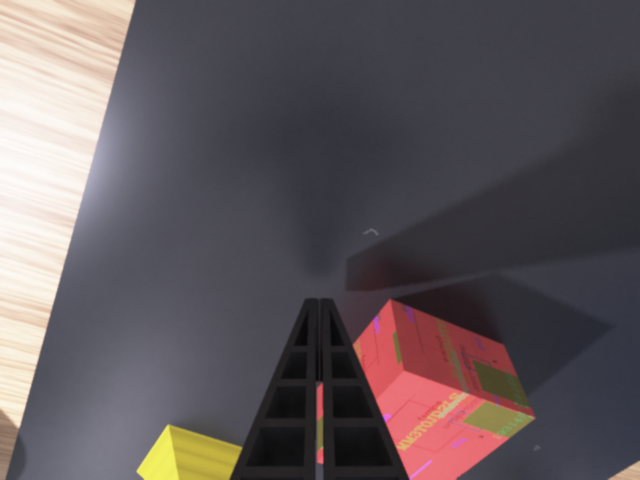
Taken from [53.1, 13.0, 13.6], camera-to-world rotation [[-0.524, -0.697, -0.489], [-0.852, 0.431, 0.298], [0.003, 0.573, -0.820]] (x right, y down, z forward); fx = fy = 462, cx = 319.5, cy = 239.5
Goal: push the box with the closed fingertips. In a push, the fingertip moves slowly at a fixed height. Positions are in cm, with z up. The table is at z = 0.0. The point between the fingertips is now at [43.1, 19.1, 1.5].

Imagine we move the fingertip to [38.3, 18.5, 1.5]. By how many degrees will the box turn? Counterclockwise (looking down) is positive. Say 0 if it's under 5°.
0

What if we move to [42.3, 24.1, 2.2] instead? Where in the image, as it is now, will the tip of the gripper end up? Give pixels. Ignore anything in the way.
[220, 388]

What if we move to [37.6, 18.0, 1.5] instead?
[412, 386]
